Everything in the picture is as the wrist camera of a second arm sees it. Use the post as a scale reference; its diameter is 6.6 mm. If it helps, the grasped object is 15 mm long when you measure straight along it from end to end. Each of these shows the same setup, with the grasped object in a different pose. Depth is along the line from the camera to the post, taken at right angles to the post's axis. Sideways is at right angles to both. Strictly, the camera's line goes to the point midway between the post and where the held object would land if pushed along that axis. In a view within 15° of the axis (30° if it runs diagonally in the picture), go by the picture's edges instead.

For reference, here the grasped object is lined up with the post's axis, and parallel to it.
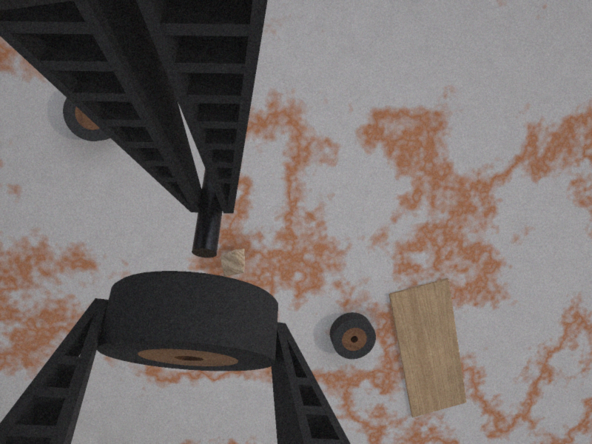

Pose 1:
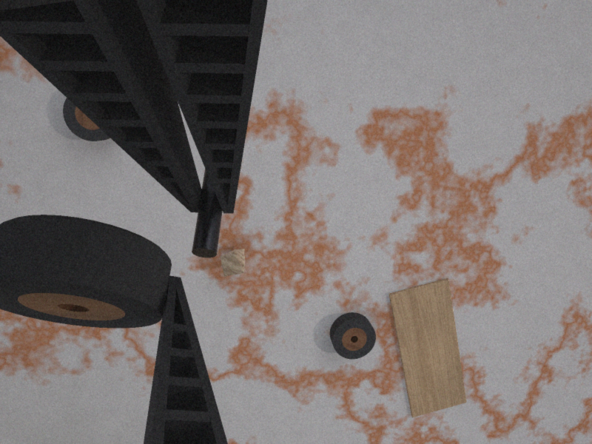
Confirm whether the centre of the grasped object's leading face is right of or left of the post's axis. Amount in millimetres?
Left, 28 mm

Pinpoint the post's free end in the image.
[204, 253]

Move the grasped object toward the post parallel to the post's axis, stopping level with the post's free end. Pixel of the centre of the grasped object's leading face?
[92, 241]

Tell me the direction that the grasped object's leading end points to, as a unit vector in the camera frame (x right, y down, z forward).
[0.04, -0.89, 0.45]

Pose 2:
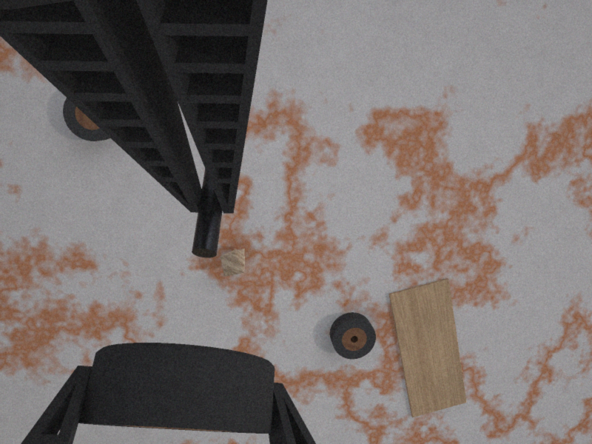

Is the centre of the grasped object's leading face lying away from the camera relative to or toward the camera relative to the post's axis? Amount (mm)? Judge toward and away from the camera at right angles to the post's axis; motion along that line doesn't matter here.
0 mm

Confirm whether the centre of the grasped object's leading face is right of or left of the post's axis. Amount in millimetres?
0 mm

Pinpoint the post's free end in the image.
[204, 253]

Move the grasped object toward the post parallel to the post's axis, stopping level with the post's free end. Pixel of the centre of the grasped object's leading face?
[204, 253]

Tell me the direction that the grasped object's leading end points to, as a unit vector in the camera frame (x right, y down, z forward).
[0.05, -0.89, 0.46]

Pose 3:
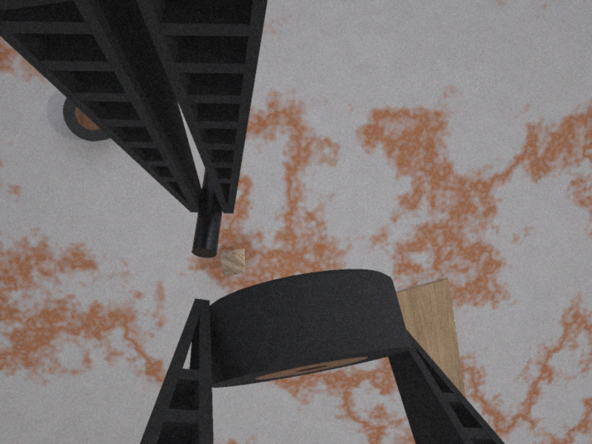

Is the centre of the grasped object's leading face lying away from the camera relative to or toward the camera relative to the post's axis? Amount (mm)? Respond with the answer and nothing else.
Toward, 18 mm

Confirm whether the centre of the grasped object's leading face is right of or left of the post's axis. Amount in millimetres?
Right, 23 mm

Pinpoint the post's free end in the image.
[204, 253]

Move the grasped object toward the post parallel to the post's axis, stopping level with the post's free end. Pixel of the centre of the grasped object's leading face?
[300, 233]

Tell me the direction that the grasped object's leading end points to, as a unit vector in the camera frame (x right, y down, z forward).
[-0.18, -0.91, 0.38]

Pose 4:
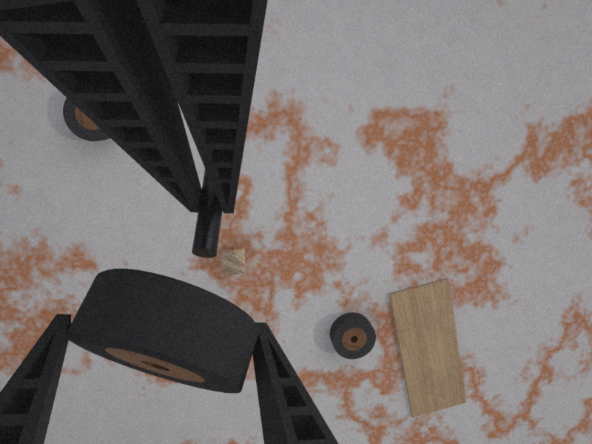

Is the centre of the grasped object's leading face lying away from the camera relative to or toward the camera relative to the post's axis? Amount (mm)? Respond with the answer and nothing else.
Toward, 1 mm

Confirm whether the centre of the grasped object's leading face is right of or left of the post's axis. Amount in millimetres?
Left, 4 mm

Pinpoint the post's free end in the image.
[204, 253]

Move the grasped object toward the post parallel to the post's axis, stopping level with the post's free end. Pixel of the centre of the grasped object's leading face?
[188, 249]

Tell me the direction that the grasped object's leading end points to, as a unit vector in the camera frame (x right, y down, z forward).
[0.25, -0.84, 0.49]

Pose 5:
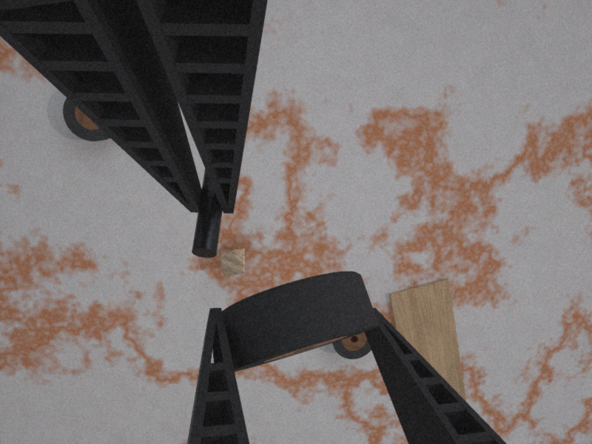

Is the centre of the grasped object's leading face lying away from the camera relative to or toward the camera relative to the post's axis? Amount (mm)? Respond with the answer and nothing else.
Away, 7 mm

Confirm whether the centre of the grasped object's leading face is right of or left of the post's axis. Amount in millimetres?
Right, 24 mm

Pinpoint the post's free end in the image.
[204, 253]

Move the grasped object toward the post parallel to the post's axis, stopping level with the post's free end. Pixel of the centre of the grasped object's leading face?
[290, 269]

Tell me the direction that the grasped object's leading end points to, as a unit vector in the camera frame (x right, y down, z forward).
[-0.28, -0.91, 0.31]

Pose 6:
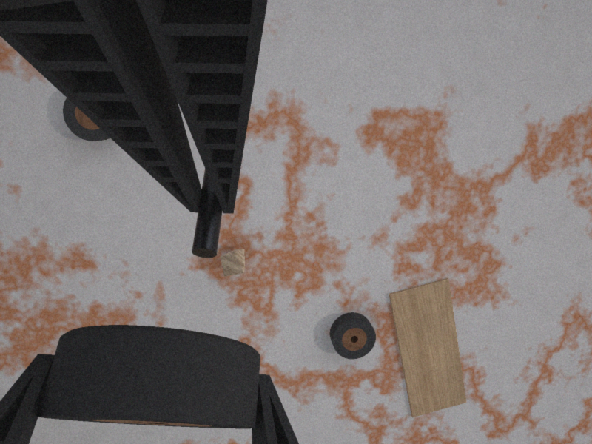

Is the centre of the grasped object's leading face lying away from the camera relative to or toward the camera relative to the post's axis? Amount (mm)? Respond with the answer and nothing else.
Toward, 10 mm

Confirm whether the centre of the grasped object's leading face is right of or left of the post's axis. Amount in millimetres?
Left, 6 mm

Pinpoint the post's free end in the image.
[204, 253]

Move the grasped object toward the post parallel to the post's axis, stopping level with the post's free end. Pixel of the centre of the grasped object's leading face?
[184, 234]

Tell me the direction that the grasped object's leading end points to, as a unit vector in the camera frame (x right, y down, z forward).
[0.04, -0.89, 0.46]
